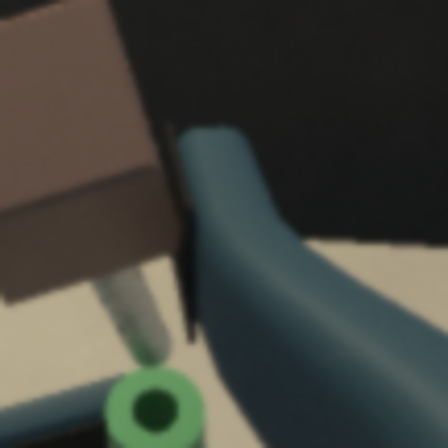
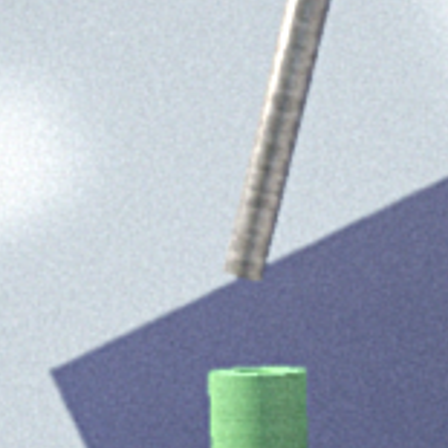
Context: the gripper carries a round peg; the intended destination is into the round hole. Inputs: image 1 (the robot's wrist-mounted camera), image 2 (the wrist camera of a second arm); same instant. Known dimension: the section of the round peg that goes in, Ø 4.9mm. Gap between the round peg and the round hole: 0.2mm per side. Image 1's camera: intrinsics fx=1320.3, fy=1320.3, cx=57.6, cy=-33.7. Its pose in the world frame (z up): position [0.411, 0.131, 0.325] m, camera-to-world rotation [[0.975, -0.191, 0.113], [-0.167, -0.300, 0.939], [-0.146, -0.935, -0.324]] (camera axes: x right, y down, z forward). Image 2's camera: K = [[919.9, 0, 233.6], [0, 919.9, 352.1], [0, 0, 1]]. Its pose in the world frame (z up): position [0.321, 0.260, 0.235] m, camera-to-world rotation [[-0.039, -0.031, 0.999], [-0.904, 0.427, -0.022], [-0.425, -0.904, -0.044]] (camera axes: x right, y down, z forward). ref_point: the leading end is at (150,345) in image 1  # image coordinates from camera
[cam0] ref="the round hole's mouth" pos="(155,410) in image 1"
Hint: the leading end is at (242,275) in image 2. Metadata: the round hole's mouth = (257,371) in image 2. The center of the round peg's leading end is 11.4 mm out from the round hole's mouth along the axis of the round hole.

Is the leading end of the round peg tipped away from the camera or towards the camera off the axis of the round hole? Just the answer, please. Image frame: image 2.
Away
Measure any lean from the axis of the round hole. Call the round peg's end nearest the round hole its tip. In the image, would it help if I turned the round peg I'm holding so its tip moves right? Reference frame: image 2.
Yes
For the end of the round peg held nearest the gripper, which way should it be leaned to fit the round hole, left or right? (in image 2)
left
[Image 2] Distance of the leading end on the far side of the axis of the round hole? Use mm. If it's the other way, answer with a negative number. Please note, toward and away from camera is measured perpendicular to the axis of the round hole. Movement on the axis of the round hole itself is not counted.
0.2
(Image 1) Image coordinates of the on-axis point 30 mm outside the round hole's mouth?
(143,256)
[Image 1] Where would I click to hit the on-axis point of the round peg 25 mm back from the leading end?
(115,276)
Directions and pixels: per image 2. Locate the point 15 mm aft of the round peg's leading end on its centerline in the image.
(272,148)
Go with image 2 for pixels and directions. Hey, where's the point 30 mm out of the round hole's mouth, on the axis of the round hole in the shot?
(249,114)
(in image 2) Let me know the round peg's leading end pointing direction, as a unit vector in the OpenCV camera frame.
[-0.23, 0.95, 0.20]
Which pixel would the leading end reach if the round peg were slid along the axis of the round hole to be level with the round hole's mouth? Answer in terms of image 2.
(245,371)
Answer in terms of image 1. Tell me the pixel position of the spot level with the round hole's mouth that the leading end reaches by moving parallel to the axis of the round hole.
(154,399)
